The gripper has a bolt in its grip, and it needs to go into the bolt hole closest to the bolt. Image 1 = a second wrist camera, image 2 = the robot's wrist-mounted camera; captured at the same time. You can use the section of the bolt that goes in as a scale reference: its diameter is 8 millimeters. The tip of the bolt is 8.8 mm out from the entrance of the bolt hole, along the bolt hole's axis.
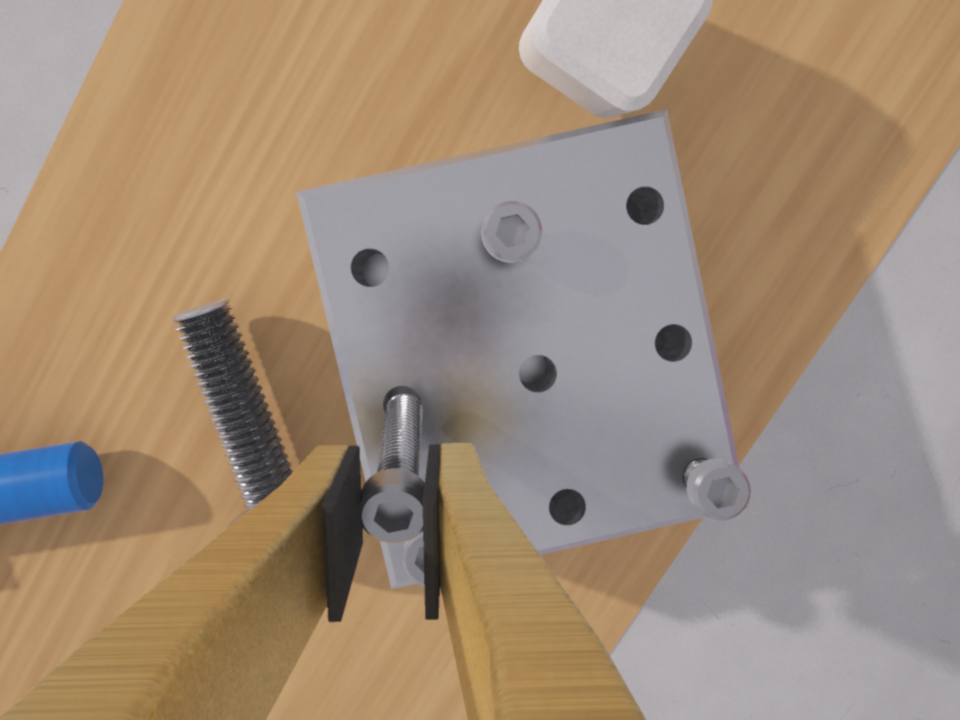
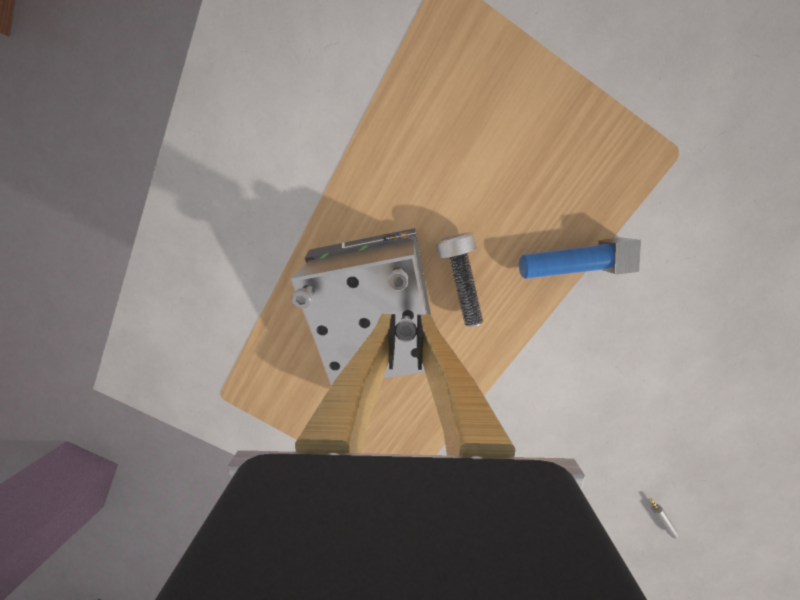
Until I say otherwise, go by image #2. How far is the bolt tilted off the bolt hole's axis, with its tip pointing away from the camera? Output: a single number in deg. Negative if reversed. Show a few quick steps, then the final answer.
If it were straight, the bolt would be seen about 28° from end-on
It's seen about 8° from end-on
Its rear end leans 28 - 8 = 20° nearer to the camera, so its tip points further from the camera
Answer: 20
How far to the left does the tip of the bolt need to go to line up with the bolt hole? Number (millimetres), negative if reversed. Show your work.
Tip at [406, 321], bolt hole at [408, 315]
Gap along the axis ≈ 8.8 mm
Pushed straight in, it lands at [406, 315]
Its miss has a component of 1.6 px to the left
Scale that way ≈ 1.42 px/mm
Offset = 1.6 / 1.42 = 1.1 mm
Answer: -1.1
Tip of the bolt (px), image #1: [404, 409]
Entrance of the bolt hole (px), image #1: [402, 404]
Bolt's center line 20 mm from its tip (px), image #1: [399, 457]
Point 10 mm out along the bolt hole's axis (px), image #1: [398, 410]
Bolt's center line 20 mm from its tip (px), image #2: [406, 325]
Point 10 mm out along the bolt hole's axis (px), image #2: [408, 322]
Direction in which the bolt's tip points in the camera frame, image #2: [0.03, -0.06, 1.00]
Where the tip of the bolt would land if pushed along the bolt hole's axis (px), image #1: [406, 404]
